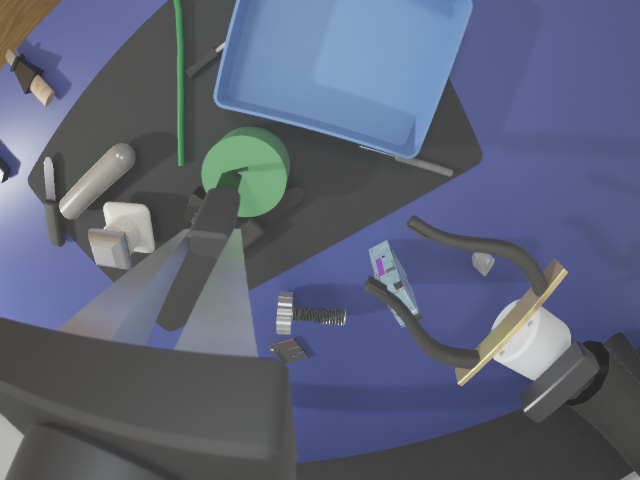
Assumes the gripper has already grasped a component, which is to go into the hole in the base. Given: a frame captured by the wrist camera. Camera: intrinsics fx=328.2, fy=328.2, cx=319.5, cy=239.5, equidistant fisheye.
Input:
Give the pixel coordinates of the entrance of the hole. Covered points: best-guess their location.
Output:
(237, 170)
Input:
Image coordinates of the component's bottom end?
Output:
(233, 171)
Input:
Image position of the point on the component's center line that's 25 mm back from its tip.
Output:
(229, 182)
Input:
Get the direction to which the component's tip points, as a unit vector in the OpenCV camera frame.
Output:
[-0.13, -0.50, 0.86]
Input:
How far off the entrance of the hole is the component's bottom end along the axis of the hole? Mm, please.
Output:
0.5 mm
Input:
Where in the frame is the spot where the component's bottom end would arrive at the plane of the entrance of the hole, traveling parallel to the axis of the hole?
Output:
(233, 171)
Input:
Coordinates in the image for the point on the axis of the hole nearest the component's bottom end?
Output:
(237, 170)
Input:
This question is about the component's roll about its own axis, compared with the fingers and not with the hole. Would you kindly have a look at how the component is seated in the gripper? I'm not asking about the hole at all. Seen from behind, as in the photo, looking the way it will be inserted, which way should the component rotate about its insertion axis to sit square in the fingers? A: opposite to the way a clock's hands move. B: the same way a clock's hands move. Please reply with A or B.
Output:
A
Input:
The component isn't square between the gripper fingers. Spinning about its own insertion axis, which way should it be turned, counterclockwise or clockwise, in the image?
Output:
counterclockwise
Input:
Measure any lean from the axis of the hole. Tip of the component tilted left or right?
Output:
Left
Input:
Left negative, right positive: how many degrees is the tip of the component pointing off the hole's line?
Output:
-7.5°
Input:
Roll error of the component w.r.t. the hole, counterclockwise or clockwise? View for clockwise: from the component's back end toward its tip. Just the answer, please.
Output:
clockwise
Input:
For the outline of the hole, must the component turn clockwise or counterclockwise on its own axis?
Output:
counterclockwise
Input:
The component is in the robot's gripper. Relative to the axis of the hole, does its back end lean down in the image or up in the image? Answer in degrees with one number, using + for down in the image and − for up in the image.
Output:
-1.4
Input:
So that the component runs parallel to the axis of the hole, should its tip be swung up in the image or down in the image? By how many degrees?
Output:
1.4° up
